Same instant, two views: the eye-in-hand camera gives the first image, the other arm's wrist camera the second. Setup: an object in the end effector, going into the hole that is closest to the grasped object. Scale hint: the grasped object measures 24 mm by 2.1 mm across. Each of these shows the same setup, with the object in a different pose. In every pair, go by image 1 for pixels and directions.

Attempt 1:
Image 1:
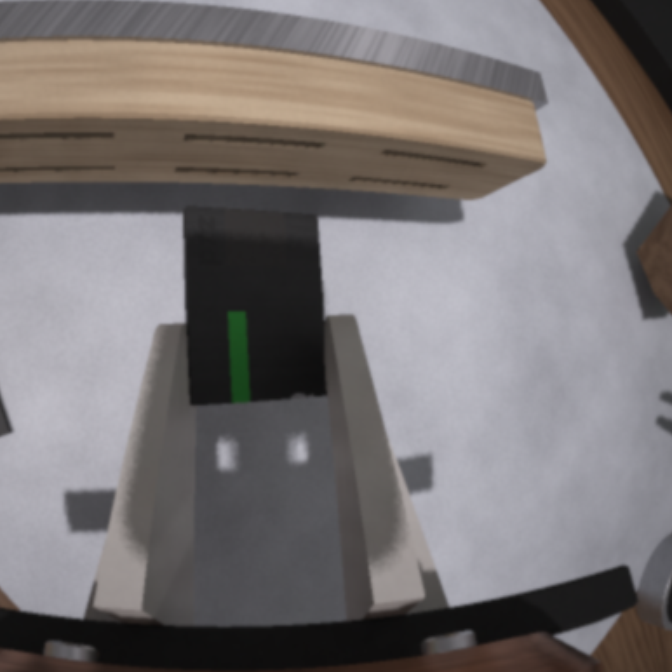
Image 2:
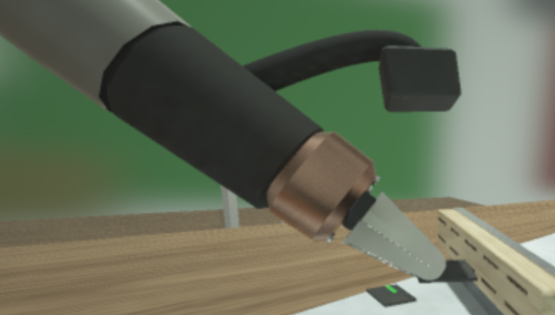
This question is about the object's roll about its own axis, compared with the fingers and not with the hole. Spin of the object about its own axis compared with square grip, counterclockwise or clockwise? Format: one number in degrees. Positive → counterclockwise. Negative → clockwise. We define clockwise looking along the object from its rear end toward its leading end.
-23

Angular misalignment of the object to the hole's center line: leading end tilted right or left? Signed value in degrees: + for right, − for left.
0

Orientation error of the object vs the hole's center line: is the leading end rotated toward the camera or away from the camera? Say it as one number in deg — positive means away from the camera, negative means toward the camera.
0

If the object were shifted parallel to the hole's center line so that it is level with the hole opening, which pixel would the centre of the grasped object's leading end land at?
(250, 151)

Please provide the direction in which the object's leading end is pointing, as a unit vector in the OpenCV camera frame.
[-0.05, -0.99, 0.13]

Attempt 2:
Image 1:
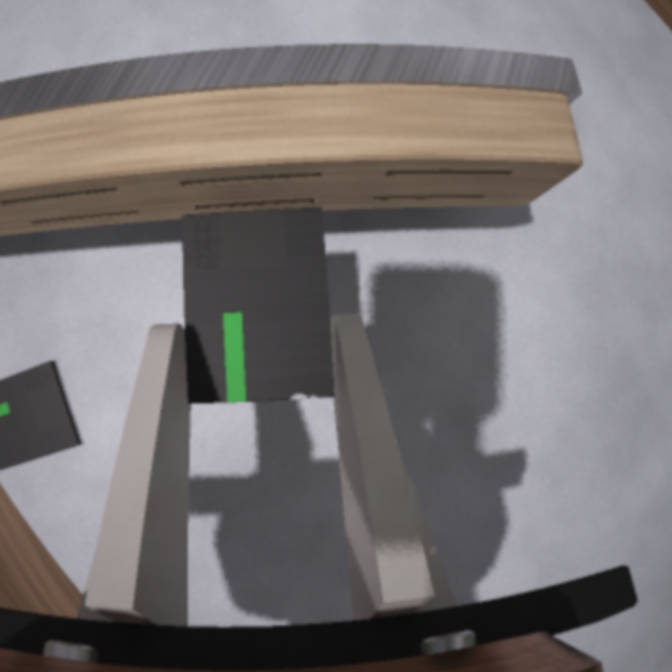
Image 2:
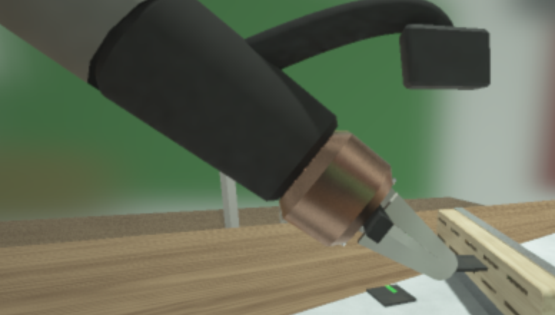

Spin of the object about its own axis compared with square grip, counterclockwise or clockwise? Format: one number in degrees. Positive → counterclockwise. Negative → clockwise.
0

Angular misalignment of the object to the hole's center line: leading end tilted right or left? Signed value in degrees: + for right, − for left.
0

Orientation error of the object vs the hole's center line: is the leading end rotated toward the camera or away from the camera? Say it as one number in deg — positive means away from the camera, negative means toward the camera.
0

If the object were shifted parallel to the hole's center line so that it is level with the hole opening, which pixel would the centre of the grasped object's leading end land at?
(250, 178)

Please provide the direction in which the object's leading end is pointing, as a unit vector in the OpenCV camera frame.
[-0.05, -0.99, 0.13]

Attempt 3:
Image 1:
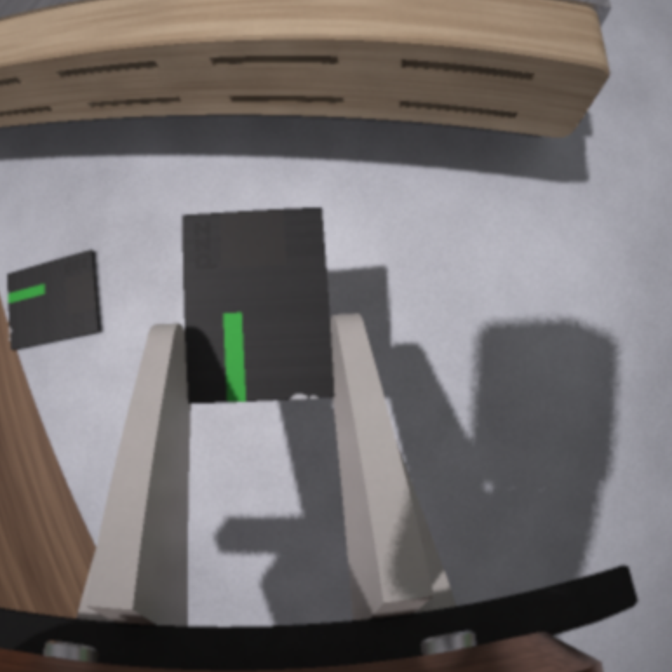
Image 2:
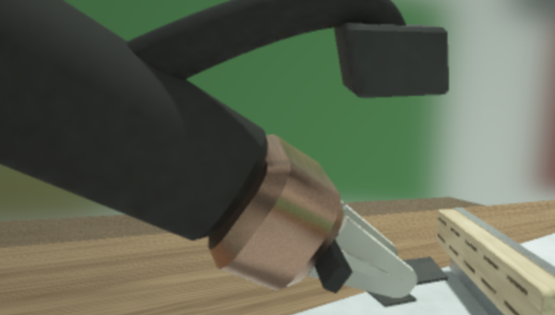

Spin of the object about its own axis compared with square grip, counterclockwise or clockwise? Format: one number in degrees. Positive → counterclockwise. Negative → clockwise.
0

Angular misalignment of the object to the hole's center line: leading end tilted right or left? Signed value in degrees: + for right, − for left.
-11

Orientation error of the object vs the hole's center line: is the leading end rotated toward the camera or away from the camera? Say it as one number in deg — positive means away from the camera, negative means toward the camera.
-1

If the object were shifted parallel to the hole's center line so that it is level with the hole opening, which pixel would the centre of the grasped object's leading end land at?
(274, 67)

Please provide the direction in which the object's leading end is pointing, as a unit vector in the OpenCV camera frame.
[-0.05, -0.99, 0.13]
